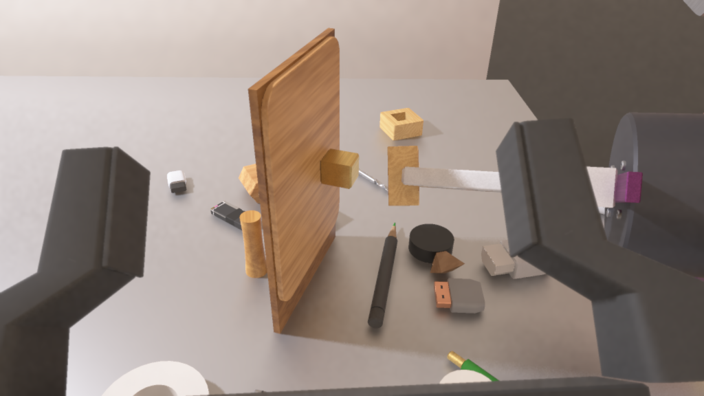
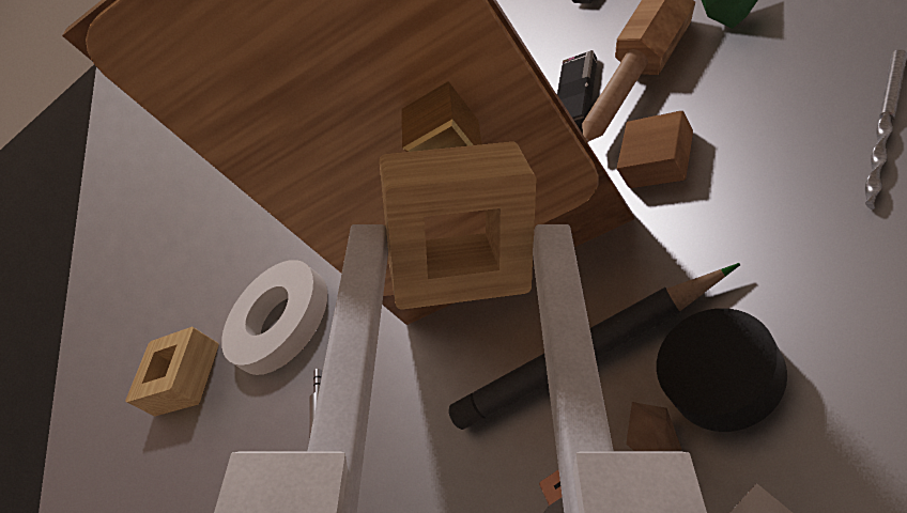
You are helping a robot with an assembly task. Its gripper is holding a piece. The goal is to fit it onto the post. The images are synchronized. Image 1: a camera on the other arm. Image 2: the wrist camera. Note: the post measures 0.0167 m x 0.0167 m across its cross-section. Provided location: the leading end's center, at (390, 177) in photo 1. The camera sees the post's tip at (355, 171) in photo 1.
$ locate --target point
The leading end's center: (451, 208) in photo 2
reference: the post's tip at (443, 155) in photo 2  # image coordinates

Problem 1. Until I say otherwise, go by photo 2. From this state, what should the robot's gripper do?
Tilt the piece's back end 6.7° to the left and 11.4° further from the camera, pivoting on its leading end. Turn it 32.7° anticlockwise, as seen from its back end. Shift the piece 1 mm to the left. Then guide it straight on.
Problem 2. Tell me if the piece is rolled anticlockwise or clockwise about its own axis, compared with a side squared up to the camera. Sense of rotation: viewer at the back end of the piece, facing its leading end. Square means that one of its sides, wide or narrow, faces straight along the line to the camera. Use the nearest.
Clockwise
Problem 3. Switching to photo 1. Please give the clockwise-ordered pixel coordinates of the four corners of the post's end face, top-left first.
(359, 155), (358, 175), (351, 187), (351, 167)
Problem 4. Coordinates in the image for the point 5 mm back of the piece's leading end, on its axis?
(398, 176)
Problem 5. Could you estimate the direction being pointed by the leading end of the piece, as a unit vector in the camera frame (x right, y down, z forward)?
[-0.99, 0.02, 0.15]
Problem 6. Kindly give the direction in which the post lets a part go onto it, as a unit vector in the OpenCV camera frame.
[-0.95, -0.19, 0.25]
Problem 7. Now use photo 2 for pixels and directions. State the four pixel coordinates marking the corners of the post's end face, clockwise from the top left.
(407, 150), (451, 126), (479, 160), (436, 183)
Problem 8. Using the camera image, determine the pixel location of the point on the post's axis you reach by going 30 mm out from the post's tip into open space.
(450, 229)
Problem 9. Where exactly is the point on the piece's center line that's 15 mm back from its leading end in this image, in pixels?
(461, 239)
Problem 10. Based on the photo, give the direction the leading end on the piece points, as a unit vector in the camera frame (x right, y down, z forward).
[-0.18, -0.56, 0.81]
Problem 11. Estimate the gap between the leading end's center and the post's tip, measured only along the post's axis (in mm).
22 mm
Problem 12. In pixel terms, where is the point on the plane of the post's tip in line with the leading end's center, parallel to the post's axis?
(446, 154)
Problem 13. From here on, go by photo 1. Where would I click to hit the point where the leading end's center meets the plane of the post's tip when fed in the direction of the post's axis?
(355, 170)
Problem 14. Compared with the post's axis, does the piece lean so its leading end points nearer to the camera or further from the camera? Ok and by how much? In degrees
Nearer, 6.2°
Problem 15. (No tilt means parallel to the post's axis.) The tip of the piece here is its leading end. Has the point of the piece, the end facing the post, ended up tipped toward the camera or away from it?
Toward the camera
